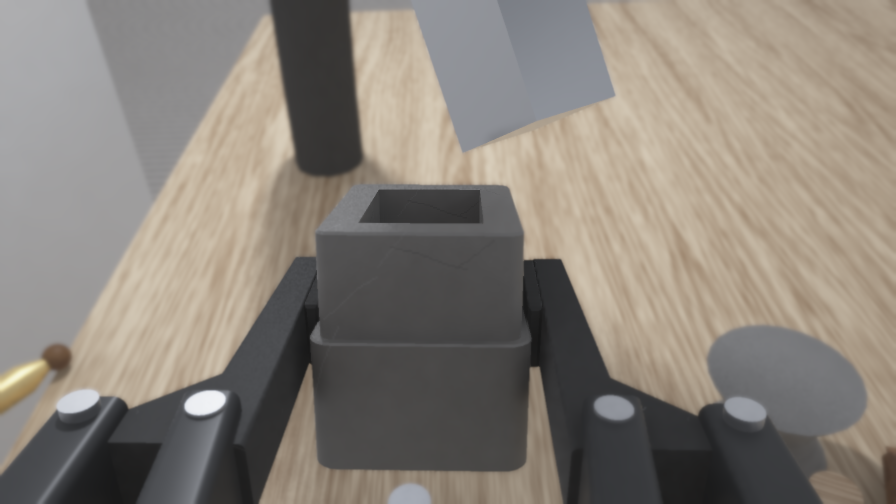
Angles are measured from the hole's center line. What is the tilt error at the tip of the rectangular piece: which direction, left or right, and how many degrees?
Right, 20°
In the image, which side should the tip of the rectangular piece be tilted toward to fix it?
Left
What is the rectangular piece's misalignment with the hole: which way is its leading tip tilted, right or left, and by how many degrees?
Right, 20 degrees
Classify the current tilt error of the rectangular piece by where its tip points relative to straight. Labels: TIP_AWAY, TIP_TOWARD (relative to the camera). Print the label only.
TIP_TOWARD
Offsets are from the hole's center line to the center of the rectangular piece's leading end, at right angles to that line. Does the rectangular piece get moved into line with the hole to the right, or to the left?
left
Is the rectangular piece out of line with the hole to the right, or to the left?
right
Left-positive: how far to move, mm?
18 mm
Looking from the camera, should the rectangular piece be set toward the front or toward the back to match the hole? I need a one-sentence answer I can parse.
It should be set toward the front.
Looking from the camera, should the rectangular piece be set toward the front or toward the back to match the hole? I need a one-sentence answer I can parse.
It should be set toward the front.
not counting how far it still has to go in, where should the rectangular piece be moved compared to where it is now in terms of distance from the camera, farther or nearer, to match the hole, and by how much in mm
nearer, 11 mm
